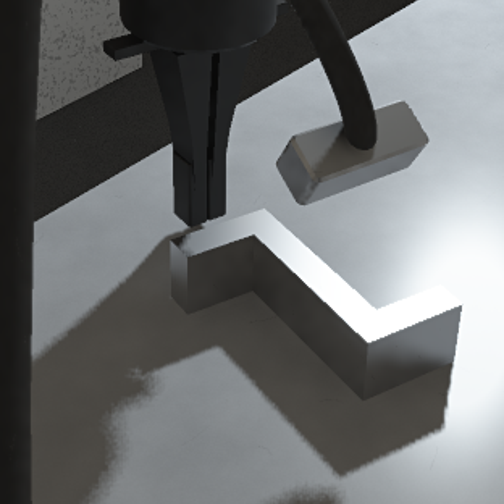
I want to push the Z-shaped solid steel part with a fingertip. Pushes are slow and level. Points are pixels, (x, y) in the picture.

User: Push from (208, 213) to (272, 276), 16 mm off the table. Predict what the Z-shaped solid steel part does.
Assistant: It slides along with almost no turn.
